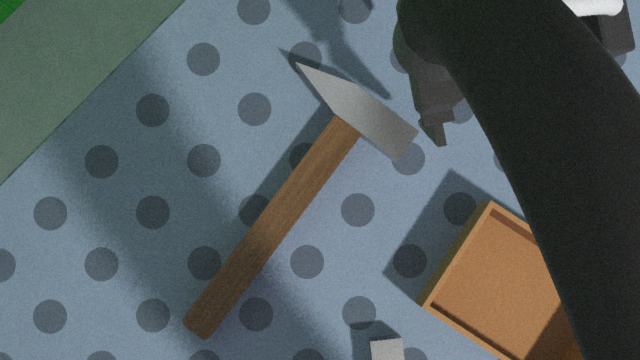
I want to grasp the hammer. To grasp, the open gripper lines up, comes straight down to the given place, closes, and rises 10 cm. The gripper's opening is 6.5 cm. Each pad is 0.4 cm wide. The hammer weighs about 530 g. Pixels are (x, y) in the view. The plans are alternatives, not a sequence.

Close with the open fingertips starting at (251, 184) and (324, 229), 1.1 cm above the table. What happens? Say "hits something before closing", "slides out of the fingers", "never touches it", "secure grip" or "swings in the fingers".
swings in the fingers

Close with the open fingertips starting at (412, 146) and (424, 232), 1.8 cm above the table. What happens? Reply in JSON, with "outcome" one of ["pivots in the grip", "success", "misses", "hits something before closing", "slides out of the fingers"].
{"outcome": "hits something before closing"}
